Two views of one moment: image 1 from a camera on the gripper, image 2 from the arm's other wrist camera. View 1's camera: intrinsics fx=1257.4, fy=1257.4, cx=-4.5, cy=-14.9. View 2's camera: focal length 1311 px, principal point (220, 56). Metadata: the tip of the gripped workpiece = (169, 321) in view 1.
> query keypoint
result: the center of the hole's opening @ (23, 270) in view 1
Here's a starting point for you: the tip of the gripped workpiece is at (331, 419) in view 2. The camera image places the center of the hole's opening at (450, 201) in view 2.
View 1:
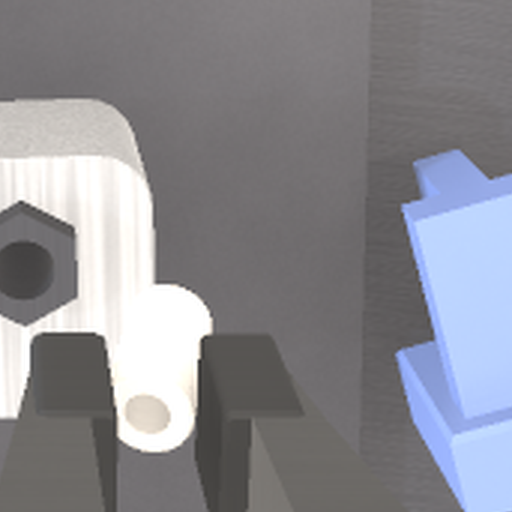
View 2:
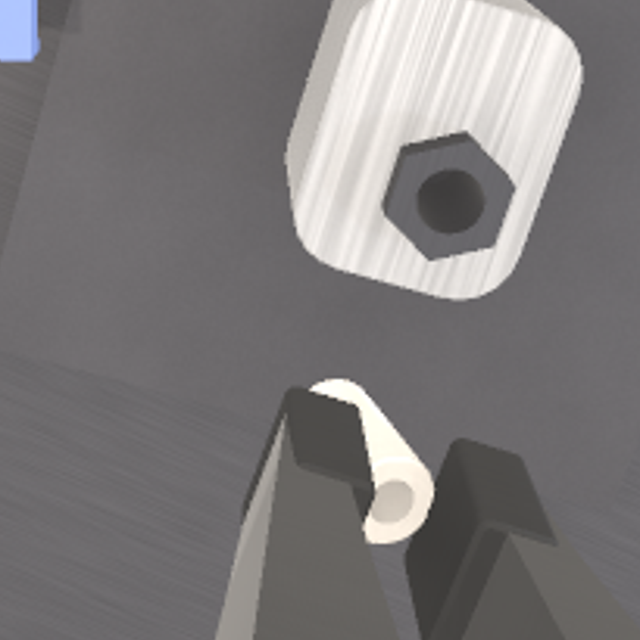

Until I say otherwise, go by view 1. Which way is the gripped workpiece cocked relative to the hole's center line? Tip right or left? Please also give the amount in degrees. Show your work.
Tip at (169, 321)
10 mm back along its center line: (156, 375)
If it were straight, that would be at (182, 369)
The difference has a component of 26.3 px left
At about 9.99 px/mm, that's 26.3 / 9.99 = 2.6 mm
Its back end leans asin(2.6 / 10) = 15° that way, so its tip points right
So: Right, 15°

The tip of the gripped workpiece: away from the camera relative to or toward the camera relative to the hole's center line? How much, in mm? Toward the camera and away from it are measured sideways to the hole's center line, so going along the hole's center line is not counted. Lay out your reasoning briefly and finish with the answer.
View 1: tip at (169, 321), hole at (23, 270)
View 2: tip at (331, 419), hole at (450, 201)
Let g be the gap along the axis, d the offset away from view 1's camera, and s the offset to the right in view 1
s ≈ 17.0 mm
In view 1 it looks 5.8 mm out along the axis: 0.43 g + 0.9 d - 0.1 s = 5.8
In view 2 it looks 15.0 mm out along the axis: 0.37 g - 0.74 d - 0.57 s = 15.0
Solving: g = 42.6 mm, d = -12.0 mm
So: Toward, 12.0 mm

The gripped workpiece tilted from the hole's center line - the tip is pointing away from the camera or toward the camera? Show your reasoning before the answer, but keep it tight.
Tip at (169, 321)
10 mm back along its center line: (156, 375)
If it were straight, that would be at (182, 369)
The difference has a component of 4.9 px away from the camera
At about 9.0 px/mm, that's 4.9 / 9.0 = 0.5 mm
Its back end leans asin(0.5 / 10) = 3° that way, so its tip points toward the camera
So: Toward

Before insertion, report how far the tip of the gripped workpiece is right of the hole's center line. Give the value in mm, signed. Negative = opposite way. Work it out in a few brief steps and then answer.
Tip at (169, 321), hole at (23, 270)
Gap along the axis ≈ 42.5 mm
Pushed straight in, it lands at (131, 175)
Its miss has a component of 119.6 px right
Scale that way ≈ 7.04 px/mm
Offset = 119.6 / 7.04 = 17.0 mm
So: +17.0
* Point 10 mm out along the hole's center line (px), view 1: (24, 303)
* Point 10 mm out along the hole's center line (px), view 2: (463, 227)
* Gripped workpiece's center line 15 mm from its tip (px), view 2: (386, 495)
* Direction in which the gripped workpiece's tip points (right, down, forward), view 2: [-0.26, -0.21, 0.94]
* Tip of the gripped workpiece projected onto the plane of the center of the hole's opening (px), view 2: (307, 264)

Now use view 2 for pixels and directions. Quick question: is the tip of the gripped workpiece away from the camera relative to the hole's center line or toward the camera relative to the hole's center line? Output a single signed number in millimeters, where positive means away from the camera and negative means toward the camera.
+2.8

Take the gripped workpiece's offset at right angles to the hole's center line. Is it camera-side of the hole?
No.
